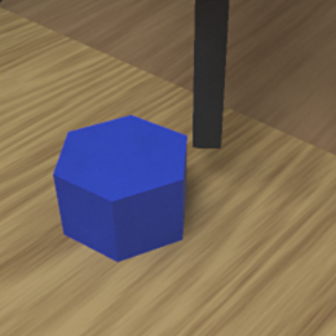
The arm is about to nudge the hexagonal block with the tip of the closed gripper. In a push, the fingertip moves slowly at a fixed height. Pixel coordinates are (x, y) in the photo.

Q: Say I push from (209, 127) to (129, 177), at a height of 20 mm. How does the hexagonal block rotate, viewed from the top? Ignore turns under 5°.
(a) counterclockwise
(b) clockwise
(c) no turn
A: c
